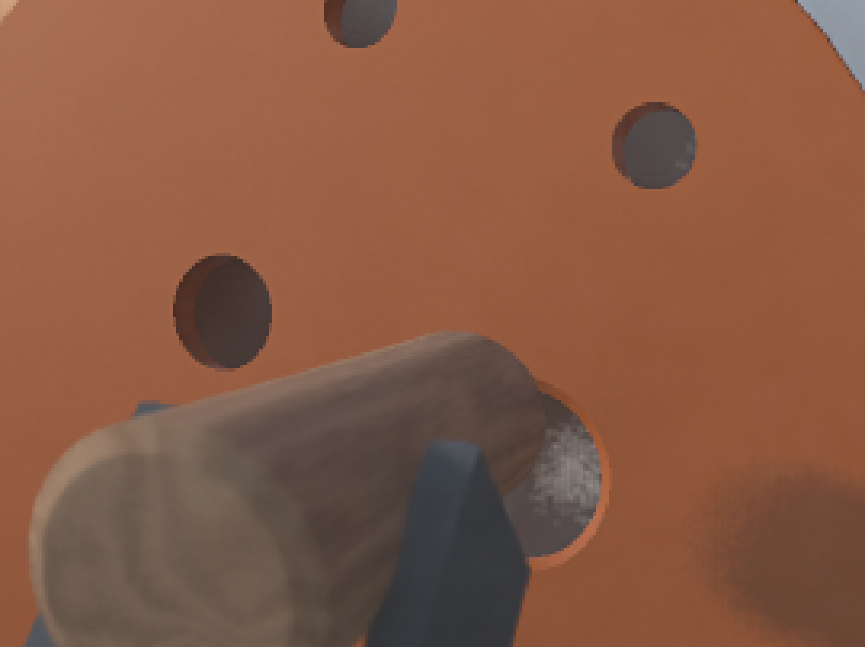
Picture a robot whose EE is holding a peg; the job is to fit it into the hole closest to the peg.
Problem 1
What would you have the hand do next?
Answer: Swing the peg's back end 7° up in the image and 8° away from the camera, pivoting on its leading end. Move the peg 7.5 mm down in the image. Then guide it straight in.

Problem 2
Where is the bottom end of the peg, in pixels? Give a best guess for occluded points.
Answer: (462, 415)

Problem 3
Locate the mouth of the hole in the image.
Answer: (512, 473)

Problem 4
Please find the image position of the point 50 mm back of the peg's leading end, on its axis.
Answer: (341, 486)

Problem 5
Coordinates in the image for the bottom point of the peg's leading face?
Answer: (473, 484)

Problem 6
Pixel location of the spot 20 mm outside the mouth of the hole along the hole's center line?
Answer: (455, 481)

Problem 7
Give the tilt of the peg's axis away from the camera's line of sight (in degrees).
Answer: 14°

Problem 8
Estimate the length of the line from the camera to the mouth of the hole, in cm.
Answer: 19.4 cm

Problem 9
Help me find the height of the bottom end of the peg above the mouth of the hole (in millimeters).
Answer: 15.7 mm

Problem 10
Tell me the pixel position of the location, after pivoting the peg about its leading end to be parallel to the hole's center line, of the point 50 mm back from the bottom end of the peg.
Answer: (258, 415)

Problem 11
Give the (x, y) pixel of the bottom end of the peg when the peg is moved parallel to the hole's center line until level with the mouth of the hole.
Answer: (506, 414)

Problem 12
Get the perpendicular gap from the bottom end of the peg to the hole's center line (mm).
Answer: 7.5 mm
